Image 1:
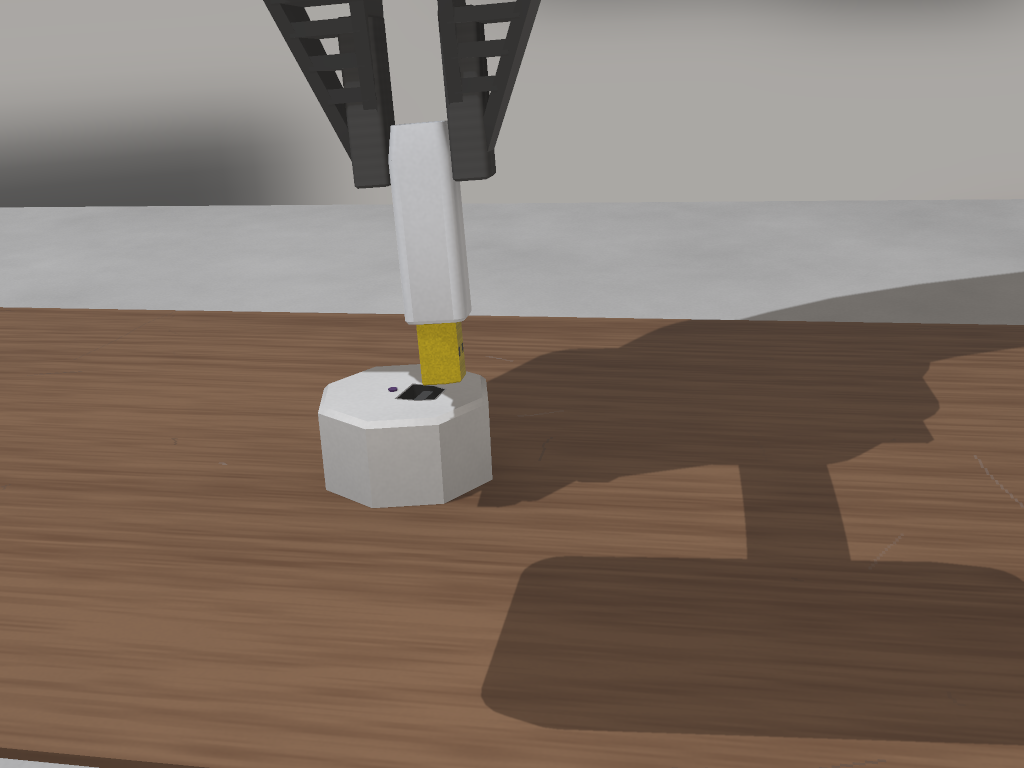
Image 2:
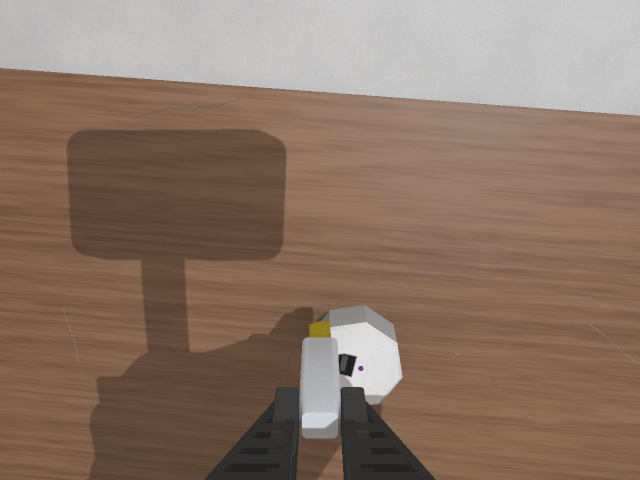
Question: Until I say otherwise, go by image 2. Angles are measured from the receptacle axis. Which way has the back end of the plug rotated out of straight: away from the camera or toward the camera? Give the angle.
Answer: Away from the camera, 6°

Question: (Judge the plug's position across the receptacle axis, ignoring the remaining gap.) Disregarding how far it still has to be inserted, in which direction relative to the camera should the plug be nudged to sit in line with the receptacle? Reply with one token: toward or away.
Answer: away

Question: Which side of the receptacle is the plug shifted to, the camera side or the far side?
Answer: The camera side, 17.6 mm.

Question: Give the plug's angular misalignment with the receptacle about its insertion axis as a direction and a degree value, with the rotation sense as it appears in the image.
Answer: anticlockwise 12 deg

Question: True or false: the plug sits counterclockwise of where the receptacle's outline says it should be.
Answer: True.

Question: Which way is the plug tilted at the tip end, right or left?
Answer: Left

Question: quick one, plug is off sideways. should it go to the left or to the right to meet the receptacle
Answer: to the right
